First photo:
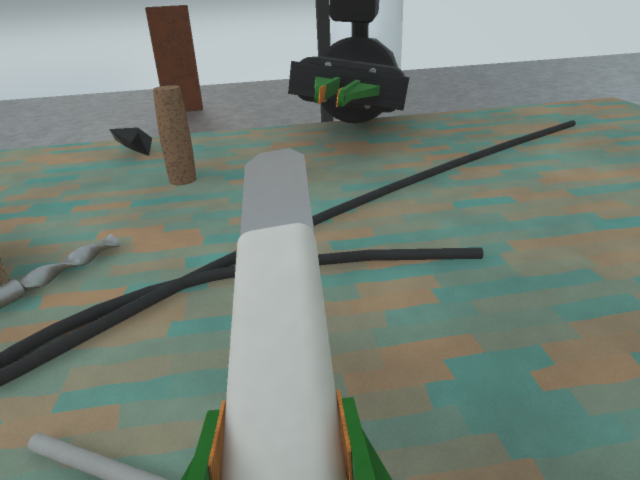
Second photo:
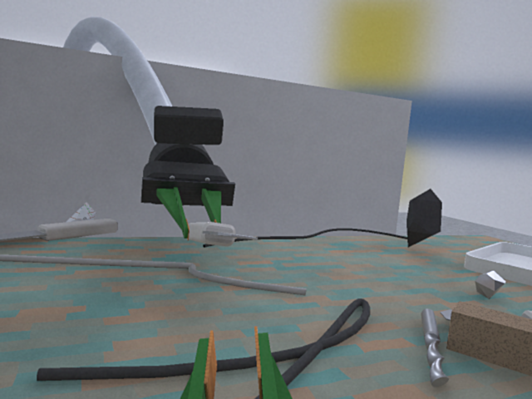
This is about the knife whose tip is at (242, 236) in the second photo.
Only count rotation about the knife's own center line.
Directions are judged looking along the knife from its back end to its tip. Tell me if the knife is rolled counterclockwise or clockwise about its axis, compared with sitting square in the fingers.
Counterclockwise
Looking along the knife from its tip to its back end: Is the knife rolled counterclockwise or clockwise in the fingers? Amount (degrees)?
Clockwise, 7°
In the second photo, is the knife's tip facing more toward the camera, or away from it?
Toward
